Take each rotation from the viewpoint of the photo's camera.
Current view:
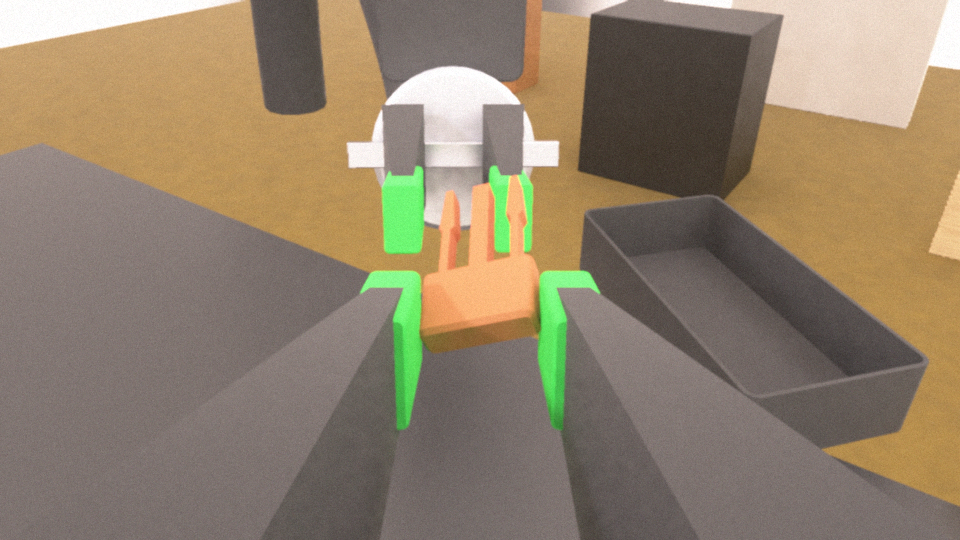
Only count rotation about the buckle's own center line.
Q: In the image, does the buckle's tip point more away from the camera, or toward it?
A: away
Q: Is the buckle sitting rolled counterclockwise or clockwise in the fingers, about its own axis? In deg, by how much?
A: counterclockwise, 18 deg
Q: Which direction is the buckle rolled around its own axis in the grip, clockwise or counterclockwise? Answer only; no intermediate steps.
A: counterclockwise
